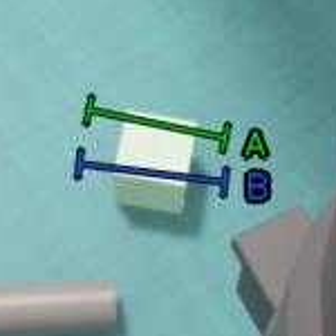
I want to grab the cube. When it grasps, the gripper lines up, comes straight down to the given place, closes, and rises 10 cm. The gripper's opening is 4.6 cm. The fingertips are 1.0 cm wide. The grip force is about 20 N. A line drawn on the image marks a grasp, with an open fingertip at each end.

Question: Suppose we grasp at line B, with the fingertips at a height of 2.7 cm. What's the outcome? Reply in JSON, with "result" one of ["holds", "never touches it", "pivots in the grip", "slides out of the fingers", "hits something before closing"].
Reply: {"result": "never touches it"}
